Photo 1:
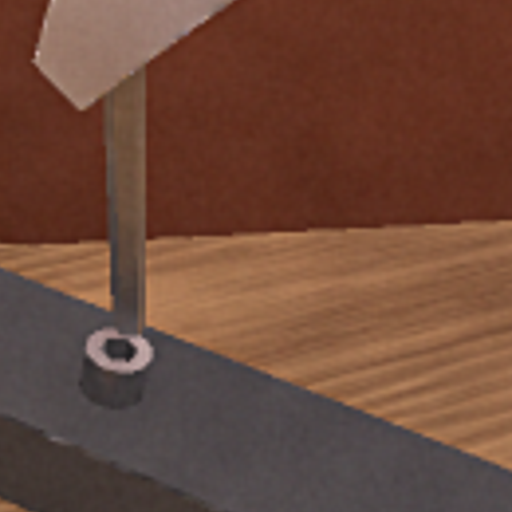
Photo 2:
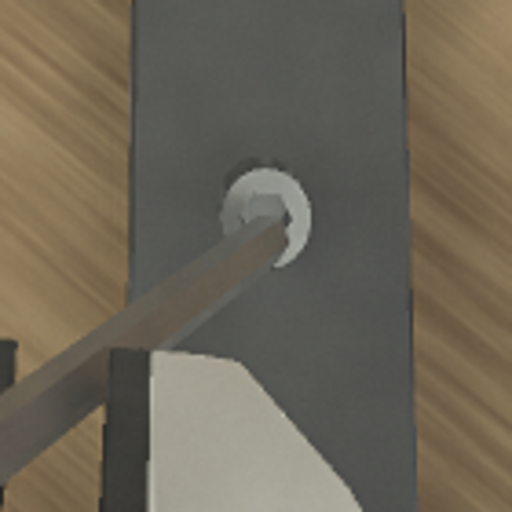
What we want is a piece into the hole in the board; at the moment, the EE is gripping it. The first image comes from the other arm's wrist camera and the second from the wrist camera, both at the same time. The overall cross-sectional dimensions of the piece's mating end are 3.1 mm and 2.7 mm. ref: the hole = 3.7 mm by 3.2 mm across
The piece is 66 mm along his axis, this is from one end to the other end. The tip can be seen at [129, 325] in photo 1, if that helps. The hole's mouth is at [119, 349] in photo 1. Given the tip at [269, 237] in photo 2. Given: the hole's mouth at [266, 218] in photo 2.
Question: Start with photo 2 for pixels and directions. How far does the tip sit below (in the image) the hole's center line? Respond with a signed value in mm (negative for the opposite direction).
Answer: 0.5
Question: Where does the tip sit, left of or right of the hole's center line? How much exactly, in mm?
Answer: 0.0 mm
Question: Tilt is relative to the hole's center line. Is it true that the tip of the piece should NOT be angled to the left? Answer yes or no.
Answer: no
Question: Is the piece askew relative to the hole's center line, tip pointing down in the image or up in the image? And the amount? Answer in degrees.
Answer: Down, 1 degree
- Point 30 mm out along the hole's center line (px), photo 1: [173, 67]
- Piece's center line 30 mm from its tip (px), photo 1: [124, 104]
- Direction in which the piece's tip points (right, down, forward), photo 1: [0.13, 0.54, 0.84]
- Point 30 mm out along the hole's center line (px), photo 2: [310, 339]
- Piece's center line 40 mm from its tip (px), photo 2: [57, 396]
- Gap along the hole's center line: 3.3 mm
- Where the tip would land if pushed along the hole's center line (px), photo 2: [265, 226]
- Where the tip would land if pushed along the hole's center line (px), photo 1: [123, 352]
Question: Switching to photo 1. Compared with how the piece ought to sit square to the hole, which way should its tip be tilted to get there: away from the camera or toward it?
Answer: Toward it
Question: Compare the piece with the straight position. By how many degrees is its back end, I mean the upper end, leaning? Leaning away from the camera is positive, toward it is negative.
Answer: -19°
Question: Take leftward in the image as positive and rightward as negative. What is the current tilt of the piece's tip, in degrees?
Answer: -7°
